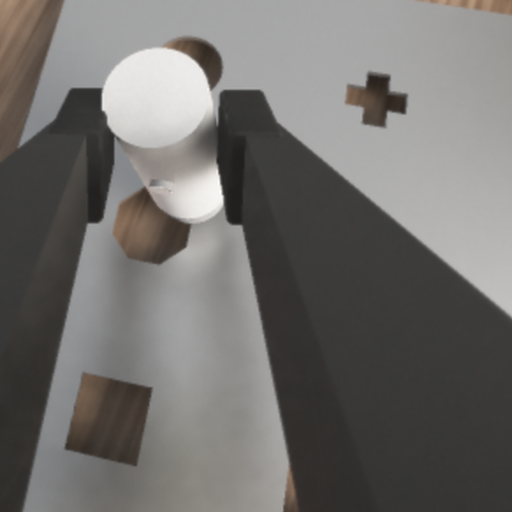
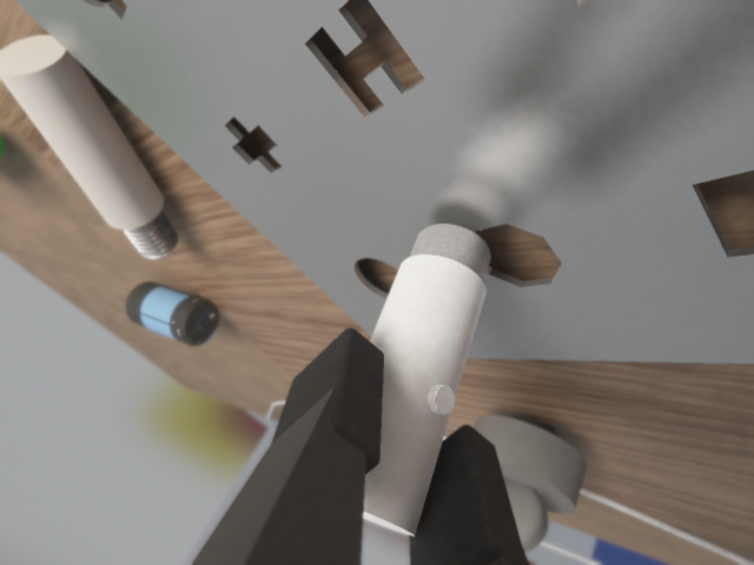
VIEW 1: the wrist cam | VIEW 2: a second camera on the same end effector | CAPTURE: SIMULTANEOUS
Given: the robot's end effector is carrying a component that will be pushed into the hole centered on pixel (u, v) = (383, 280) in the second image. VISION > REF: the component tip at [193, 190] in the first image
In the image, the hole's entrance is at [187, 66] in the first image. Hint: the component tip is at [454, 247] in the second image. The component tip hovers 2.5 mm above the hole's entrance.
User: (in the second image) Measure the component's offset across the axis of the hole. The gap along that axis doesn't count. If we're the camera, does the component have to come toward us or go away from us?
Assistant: away from us
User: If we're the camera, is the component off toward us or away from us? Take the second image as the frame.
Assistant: toward us
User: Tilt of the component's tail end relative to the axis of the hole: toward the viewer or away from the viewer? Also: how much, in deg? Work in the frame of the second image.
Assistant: 1° away
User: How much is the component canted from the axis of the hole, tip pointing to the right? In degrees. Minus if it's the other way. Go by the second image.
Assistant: -7
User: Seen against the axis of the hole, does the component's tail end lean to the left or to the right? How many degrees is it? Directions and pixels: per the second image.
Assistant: 7° right
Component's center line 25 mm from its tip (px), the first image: [178, 155]
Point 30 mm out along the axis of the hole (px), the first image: [187, 1]
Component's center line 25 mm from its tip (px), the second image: [417, 351]
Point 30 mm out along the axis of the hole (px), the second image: [327, 372]
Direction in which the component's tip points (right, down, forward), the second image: [0.35, -0.81, 0.46]
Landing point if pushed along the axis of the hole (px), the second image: [458, 239]
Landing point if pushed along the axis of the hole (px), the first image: [193, 194]
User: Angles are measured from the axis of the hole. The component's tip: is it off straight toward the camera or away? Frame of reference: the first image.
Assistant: Away, by 2°.
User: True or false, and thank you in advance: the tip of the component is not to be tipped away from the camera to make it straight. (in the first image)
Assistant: True
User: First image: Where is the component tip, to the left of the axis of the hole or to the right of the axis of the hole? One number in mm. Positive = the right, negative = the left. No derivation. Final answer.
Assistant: 1.6
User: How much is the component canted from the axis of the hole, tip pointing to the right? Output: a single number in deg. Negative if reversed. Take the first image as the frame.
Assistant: 7
